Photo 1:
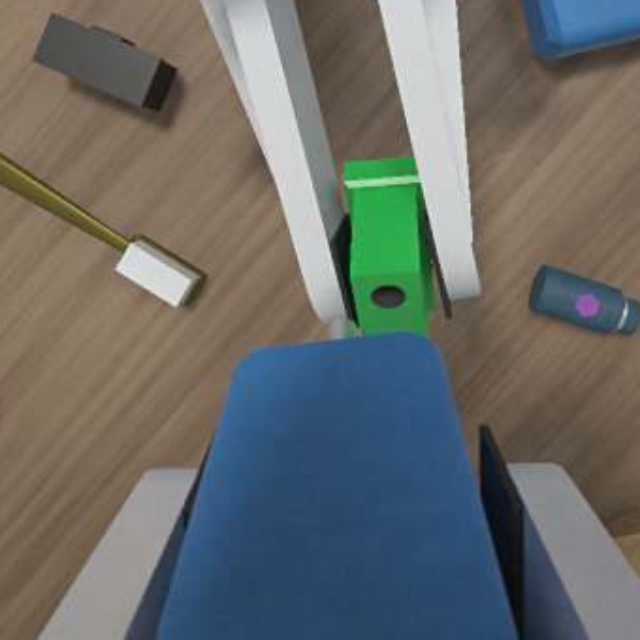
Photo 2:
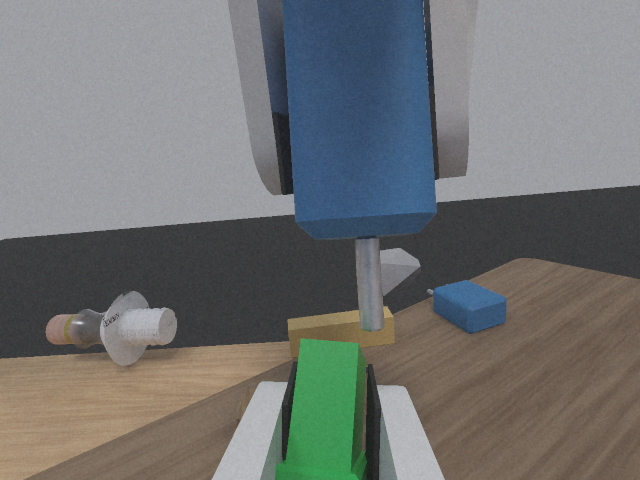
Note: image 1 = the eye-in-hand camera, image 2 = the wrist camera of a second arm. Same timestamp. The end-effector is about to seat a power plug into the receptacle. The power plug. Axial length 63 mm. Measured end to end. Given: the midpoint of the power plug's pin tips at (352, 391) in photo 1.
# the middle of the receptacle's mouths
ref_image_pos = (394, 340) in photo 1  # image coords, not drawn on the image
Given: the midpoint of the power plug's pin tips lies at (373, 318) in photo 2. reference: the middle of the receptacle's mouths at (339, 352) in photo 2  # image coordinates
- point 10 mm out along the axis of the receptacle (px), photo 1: (395, 399)
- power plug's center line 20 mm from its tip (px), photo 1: (354, 487)
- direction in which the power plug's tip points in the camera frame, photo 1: [0.03, -0.27, 0.96]
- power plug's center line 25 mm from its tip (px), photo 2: (365, 196)
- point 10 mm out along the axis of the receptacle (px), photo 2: (343, 302)
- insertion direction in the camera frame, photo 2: [-0.10, 0.91, -0.39]
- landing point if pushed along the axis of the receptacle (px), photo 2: (371, 356)
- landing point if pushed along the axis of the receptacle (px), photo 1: (354, 348)
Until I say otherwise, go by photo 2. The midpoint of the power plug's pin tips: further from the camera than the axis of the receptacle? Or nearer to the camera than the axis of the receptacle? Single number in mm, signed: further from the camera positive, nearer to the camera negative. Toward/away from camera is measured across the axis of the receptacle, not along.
+1
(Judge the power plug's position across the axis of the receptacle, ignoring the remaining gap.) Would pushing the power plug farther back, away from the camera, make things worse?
Yes
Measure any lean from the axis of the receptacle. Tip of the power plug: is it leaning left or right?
Right.
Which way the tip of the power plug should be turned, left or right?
It should be turned to the left.
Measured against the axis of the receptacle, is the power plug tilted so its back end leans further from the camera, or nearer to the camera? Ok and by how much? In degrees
23° nearer
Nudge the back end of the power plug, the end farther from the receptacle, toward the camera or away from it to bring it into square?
Away from it
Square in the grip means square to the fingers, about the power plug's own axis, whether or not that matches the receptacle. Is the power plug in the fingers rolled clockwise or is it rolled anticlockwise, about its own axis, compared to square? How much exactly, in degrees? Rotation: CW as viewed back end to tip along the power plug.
7° anticlockwise
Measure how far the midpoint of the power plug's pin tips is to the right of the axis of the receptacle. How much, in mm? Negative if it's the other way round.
+6
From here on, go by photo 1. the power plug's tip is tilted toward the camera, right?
no
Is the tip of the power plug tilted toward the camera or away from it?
away
